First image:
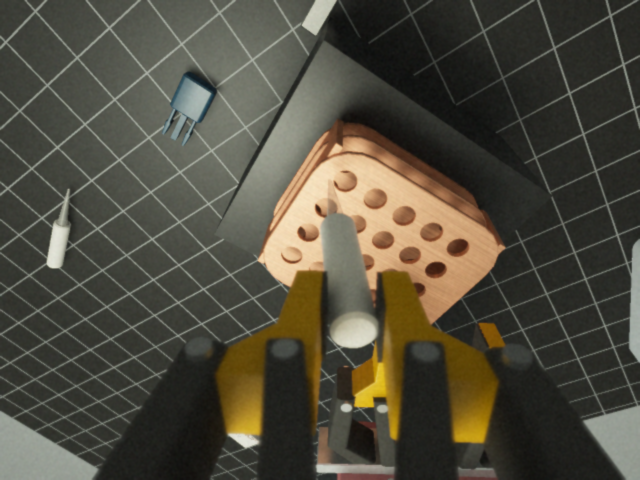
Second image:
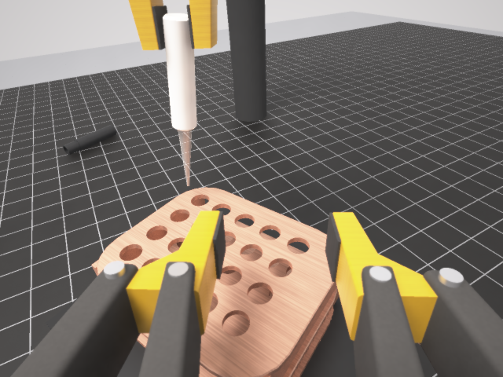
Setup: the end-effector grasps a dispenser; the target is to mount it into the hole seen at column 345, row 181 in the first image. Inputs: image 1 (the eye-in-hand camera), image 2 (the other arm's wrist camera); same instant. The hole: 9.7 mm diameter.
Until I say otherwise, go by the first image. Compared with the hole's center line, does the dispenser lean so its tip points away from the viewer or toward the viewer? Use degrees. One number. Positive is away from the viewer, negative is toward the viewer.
1
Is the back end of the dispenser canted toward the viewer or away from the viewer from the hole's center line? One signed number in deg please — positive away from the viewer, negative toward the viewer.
-1
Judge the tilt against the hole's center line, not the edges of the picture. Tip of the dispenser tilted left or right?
Left
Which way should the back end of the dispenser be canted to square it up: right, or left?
It should be canted left.
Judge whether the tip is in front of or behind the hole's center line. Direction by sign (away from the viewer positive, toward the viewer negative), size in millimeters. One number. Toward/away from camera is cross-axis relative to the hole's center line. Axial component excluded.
-3.5
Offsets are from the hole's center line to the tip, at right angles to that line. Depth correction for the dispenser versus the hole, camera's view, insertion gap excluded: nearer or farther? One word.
farther
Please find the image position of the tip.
x=329, y=180
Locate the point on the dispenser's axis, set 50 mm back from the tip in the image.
x=342, y=258
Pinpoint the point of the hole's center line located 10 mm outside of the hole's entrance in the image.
x=345, y=193
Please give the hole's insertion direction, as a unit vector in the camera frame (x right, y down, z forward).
[0.05, -0.56, 0.83]
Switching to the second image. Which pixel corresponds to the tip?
x=188, y=185
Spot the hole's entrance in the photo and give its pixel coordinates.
x=200, y=200
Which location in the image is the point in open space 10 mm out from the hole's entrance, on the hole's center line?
x=197, y=184
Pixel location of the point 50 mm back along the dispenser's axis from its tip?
x=182, y=90
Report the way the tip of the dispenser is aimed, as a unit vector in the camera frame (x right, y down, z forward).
[-0.07, 0.81, 0.59]
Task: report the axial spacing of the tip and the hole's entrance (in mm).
6.8 mm
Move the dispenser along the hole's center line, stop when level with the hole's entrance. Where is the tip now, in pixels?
x=190, y=195
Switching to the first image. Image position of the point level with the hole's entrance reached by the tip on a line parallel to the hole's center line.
x=330, y=172
